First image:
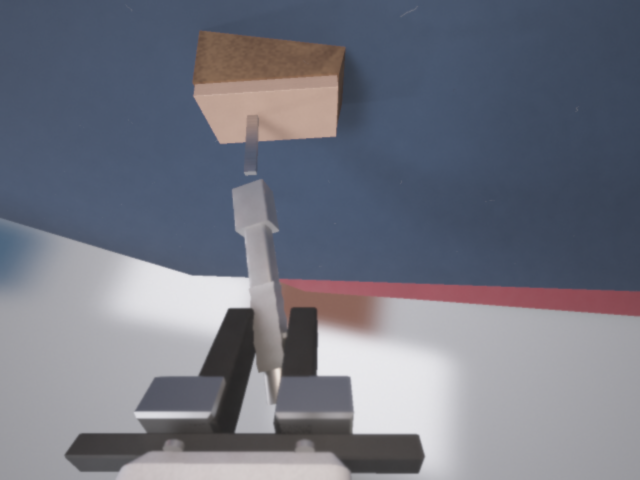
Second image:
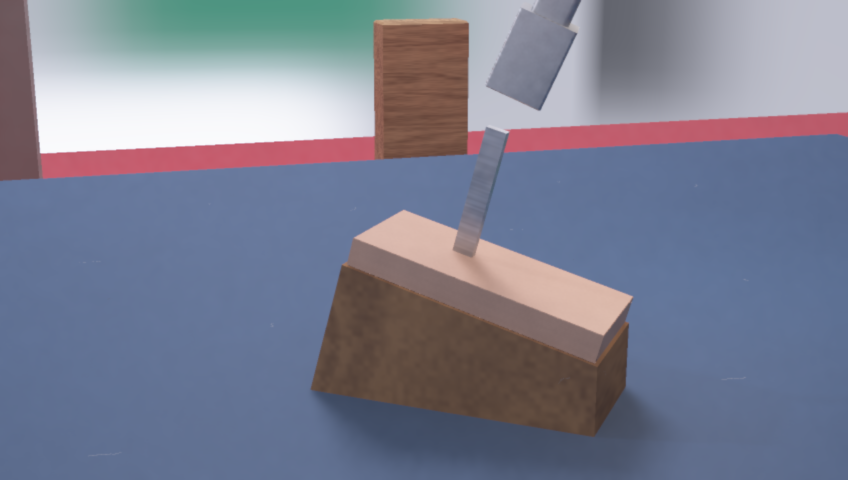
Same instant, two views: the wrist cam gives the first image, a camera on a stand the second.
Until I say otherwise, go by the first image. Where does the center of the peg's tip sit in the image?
(250, 173)
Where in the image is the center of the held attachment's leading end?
(253, 190)
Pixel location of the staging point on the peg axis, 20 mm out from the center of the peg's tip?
(249, 205)
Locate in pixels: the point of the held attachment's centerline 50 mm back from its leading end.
(264, 280)
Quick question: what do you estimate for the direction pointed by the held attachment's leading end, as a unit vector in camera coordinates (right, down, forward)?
[-0.21, -0.90, 0.39]
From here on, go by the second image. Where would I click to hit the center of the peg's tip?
(497, 129)
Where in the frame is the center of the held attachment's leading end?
(514, 94)
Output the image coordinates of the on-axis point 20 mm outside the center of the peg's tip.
(516, 63)
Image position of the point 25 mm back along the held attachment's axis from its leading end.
(551, 14)
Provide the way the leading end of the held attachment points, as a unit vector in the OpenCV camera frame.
[-0.39, 0.85, 0.34]
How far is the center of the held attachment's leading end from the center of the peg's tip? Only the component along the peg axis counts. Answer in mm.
11.2 mm
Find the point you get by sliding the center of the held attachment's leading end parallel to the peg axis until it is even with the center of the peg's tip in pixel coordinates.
(504, 131)
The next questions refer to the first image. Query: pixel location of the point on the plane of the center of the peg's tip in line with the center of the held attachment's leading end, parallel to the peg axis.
(253, 172)
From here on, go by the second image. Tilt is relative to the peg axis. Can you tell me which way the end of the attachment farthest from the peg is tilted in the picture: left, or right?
Right
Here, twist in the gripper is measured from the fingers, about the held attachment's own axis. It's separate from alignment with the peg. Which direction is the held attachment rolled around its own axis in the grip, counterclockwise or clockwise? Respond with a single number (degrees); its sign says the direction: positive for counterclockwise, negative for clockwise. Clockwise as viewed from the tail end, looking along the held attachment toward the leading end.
13.2
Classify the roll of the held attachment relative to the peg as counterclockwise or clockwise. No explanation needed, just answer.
counterclockwise
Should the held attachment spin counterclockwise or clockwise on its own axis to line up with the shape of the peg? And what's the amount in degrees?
clockwise, 12.8 degrees
